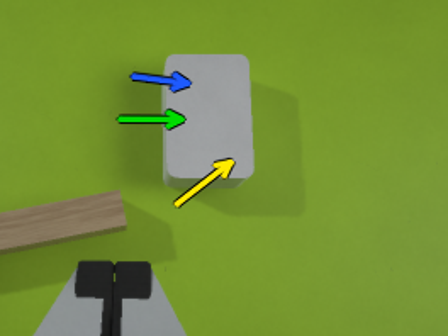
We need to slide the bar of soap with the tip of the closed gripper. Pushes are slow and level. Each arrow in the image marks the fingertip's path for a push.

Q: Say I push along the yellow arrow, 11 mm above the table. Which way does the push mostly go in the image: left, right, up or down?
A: right

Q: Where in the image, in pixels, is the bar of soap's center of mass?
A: (205, 122)

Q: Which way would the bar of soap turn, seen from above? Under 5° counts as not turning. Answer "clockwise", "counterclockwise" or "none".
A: counterclockwise
